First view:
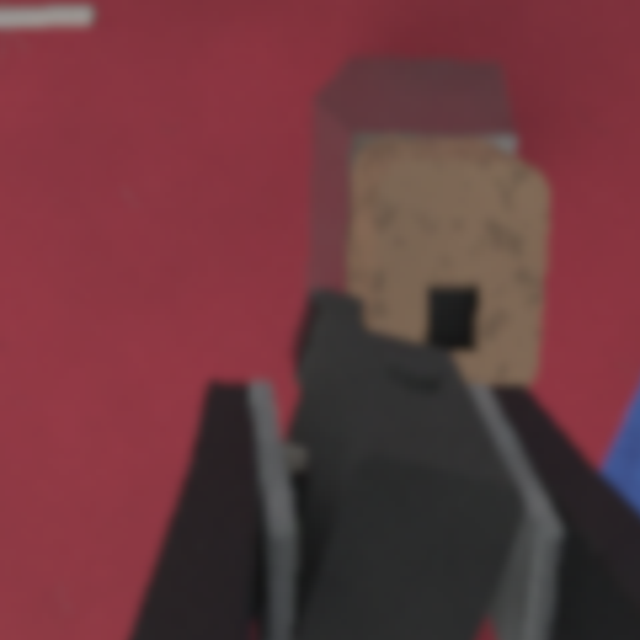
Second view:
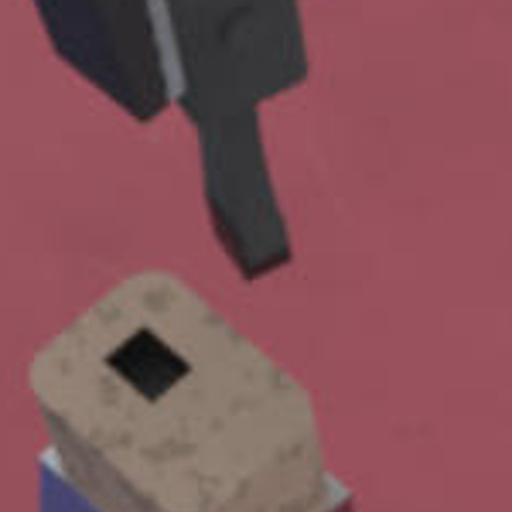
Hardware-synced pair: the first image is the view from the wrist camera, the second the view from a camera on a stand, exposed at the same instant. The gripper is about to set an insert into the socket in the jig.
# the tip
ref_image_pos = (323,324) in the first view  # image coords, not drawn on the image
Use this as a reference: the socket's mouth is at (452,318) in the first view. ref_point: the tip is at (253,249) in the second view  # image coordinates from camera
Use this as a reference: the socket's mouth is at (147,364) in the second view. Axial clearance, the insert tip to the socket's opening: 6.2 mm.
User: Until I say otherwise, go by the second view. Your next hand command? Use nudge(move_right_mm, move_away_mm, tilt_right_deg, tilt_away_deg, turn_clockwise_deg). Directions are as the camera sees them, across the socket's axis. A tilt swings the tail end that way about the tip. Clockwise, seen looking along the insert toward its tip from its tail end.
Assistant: nudge(-16.0, -8.1, -1, -4, -14)
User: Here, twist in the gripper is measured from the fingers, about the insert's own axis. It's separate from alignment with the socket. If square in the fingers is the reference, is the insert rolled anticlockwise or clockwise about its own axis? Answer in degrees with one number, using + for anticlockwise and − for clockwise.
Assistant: -14.3
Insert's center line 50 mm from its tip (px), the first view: (368,481)
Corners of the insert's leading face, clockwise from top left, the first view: (309,287), (356,299), (337,359), (291,347)
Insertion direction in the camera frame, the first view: [-0.03, -0.33, 0.94]
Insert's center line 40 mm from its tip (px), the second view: (207,34)
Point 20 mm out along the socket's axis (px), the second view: (121,275)
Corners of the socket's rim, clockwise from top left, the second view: (101,360), (144,324), (194,368), (151,404)
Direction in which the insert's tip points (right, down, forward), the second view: [0.09, 0.54, 0.83]
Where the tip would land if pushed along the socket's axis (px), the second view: (260,277)
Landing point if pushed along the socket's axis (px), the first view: (317,311)
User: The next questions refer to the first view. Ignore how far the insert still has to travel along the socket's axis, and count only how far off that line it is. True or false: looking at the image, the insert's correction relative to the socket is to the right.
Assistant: True
